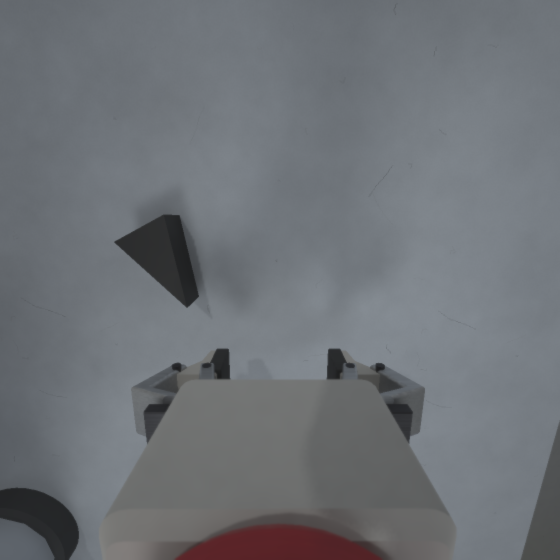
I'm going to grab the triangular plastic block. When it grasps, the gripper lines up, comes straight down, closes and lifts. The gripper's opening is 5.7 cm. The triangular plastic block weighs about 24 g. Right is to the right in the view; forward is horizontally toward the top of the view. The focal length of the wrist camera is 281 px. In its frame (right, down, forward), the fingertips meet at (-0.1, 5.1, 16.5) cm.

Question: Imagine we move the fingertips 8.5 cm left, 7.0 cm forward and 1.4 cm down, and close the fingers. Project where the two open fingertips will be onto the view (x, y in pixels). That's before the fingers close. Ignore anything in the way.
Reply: (82, 245) and (180, 245)

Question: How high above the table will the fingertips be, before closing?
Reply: 3.3 cm

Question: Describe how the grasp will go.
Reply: A finger catches its edge, and pushes it aside.

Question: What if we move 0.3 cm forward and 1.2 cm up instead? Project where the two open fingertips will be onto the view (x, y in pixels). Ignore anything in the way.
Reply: (226, 373) and (330, 373)

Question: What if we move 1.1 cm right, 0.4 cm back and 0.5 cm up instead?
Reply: (248, 377) and (348, 377)

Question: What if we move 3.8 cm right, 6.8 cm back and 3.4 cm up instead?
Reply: (297, 520) and (407, 520)

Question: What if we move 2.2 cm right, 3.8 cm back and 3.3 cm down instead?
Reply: (269, 391) and (347, 391)

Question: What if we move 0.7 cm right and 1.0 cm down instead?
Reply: (243, 358) and (335, 358)
